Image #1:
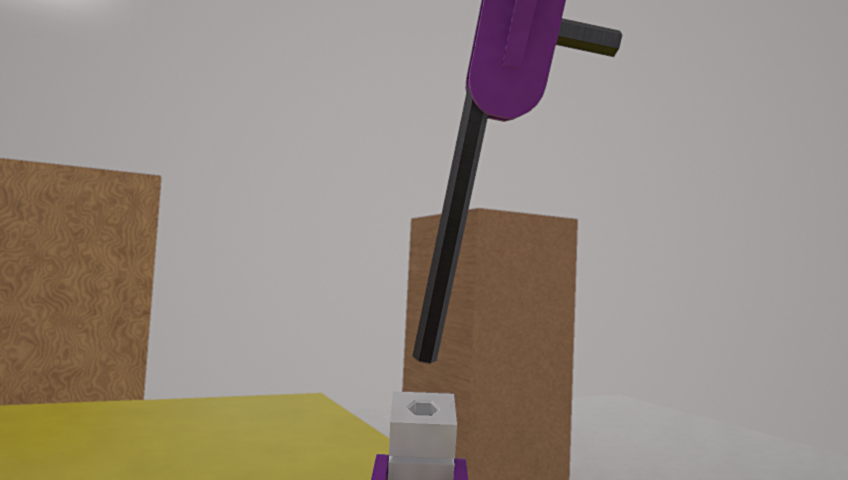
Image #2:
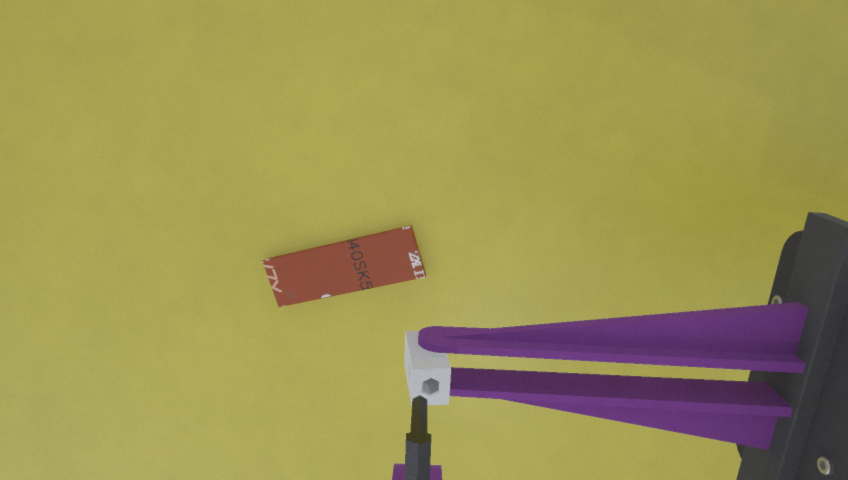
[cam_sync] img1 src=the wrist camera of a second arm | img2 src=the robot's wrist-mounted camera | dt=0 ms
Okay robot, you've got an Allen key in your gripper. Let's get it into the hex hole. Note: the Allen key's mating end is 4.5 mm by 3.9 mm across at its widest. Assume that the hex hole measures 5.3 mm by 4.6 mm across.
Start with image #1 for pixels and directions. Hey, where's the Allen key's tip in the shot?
[424, 359]
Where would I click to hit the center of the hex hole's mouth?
[423, 407]
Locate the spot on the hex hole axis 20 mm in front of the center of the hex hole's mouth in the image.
[428, 300]
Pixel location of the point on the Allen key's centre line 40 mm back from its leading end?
[469, 139]
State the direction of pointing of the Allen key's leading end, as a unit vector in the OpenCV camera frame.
[-0.20, 0.97, 0.11]
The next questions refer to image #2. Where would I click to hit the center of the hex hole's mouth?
[431, 386]
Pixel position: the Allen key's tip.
[419, 402]
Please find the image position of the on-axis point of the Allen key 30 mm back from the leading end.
[417, 462]
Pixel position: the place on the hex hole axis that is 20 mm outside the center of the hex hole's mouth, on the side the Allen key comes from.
[441, 431]
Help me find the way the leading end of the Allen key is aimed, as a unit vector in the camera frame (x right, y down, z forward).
[0.01, -0.15, 0.99]
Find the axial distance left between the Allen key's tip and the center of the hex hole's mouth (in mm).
7.3 mm
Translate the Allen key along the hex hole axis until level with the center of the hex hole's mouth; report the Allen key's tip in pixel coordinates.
[416, 387]
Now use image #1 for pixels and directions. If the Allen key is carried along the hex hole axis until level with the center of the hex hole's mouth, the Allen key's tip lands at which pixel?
[422, 396]
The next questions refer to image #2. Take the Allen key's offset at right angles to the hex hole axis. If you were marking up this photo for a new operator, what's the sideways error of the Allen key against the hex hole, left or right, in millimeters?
Left, 3.8 mm
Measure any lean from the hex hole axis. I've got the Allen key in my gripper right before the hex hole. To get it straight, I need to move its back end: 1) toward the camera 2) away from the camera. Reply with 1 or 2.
2
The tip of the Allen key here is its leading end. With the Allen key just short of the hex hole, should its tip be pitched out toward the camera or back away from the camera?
Out toward the camera
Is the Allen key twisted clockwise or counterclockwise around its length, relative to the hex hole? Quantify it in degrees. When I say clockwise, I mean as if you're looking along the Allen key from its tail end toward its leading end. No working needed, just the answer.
0°
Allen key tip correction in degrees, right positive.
-5
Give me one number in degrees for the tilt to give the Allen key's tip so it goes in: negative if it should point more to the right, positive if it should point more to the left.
+5°
